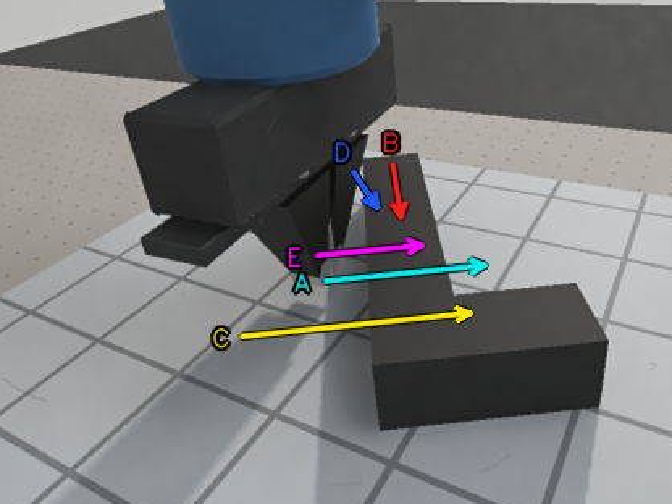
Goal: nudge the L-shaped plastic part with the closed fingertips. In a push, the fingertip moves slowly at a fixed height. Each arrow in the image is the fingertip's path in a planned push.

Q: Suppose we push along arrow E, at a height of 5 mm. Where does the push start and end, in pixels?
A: From [317, 255] to [421, 245]

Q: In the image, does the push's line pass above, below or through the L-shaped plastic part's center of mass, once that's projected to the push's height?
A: Above it

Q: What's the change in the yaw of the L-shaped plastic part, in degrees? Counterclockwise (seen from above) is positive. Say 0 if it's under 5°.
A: -25
